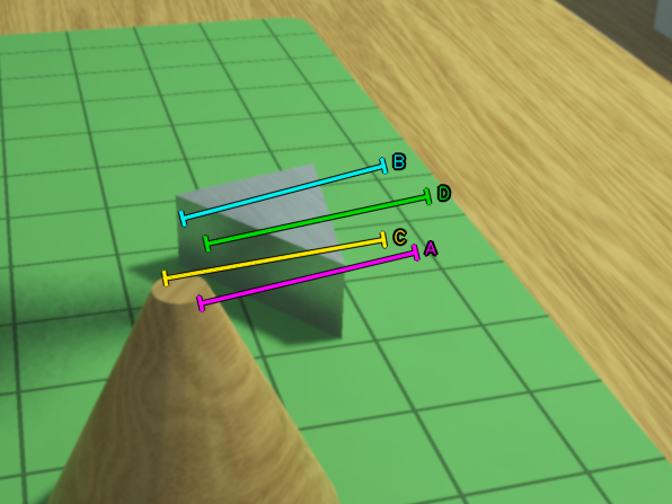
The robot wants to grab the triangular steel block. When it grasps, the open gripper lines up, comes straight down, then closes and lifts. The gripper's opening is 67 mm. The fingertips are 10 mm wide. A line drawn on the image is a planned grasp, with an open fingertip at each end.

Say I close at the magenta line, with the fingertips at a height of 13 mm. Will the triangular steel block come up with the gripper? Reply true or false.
true
